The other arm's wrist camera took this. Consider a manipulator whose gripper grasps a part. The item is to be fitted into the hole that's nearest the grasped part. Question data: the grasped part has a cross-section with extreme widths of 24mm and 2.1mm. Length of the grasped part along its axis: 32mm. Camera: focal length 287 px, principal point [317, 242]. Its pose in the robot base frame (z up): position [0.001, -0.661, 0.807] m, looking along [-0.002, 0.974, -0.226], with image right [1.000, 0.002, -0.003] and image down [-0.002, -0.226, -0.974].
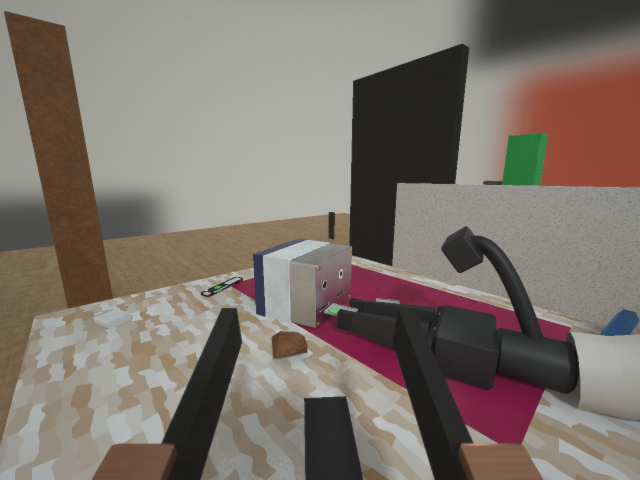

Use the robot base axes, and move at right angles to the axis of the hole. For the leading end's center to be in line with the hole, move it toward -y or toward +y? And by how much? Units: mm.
Can't tell exactly from this view: probably between 2.0 mm -y and 7.0 mm +y. A closer look or another angle would help.

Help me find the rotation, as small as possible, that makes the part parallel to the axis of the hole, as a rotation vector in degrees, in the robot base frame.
[0, 0, 0]

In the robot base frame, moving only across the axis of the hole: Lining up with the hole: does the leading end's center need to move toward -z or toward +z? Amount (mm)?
0.3 mm +z

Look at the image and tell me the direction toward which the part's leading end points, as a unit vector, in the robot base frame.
[-0.87, 0.49, 0.00]

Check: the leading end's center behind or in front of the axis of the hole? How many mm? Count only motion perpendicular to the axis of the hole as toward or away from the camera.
Unclear from this view: probably between 2.0 mm in front and 10.0 mm behind. I'd look again from closer, or from another side.

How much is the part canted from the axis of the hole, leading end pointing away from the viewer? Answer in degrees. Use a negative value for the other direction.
0

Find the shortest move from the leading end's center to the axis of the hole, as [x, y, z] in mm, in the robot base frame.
[0.0, 0.0, 0.3]

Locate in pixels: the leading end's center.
[328, 307]

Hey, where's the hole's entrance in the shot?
[324, 306]

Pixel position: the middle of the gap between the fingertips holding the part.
[345, 312]

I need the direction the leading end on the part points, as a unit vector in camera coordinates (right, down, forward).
[-0.87, -0.11, 0.48]

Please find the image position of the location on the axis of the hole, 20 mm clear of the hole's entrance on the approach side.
[340, 310]

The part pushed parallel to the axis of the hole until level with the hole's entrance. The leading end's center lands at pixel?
[324, 306]
